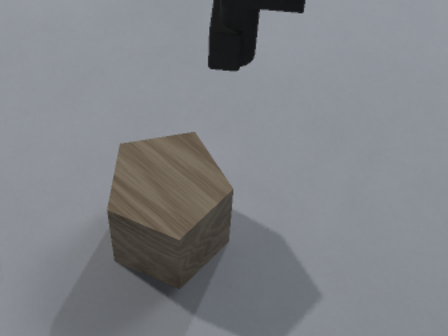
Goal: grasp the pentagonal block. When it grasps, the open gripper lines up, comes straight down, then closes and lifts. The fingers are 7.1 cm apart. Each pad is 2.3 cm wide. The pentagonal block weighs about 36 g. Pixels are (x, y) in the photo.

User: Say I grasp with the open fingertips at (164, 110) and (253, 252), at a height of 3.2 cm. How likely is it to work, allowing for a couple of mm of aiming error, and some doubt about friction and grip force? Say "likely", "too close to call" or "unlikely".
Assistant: likely
